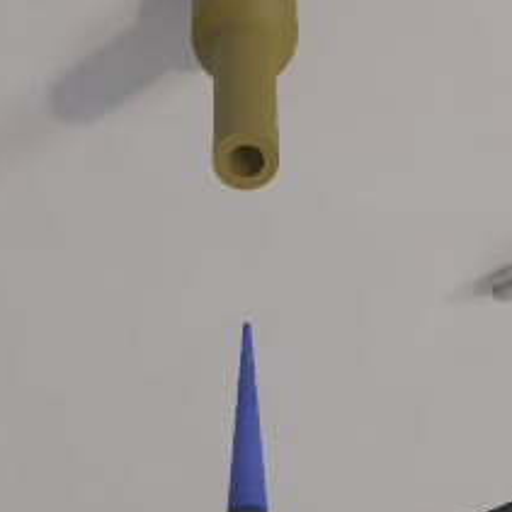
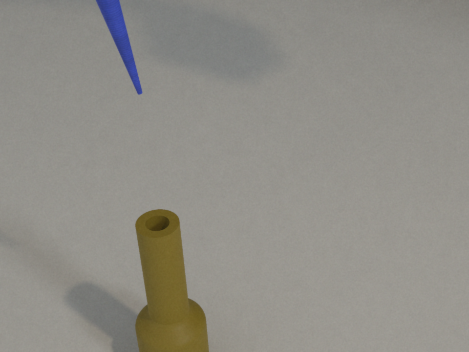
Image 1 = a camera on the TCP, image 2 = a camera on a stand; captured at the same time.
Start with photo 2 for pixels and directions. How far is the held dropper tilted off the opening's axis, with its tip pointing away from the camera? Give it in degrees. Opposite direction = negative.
+1
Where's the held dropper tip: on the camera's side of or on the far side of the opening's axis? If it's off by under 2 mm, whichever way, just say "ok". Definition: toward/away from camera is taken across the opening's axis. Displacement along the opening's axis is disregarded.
ok
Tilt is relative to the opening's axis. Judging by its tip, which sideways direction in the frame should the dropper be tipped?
Left
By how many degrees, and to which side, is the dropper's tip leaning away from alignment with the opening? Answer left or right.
10 degrees, right
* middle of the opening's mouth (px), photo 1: (246, 161)
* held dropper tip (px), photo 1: (247, 324)
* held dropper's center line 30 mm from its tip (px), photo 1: (247, 493)
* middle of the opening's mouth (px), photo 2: (157, 223)
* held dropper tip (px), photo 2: (140, 93)
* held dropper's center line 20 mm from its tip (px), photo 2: (114, 19)
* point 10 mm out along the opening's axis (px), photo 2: (153, 194)
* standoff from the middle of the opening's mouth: 40.9 mm
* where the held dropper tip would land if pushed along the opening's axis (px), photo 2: (157, 222)
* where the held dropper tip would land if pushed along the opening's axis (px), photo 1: (245, 161)
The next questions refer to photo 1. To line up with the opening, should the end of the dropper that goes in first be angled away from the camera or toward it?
away
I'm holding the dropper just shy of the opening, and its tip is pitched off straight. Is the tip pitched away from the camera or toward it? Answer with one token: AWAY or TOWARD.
TOWARD
